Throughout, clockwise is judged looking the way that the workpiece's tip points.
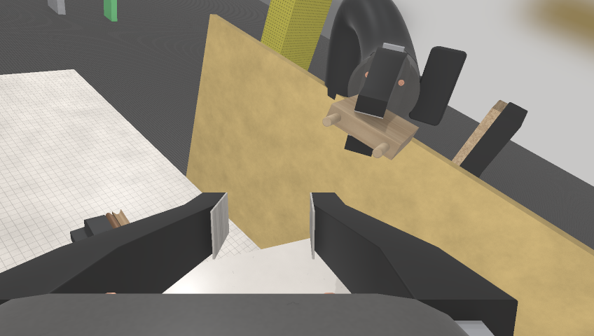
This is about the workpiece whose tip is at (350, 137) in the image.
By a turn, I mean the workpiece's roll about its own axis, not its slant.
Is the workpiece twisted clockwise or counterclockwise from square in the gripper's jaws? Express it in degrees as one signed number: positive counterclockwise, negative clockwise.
+12
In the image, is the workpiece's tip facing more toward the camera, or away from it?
Toward
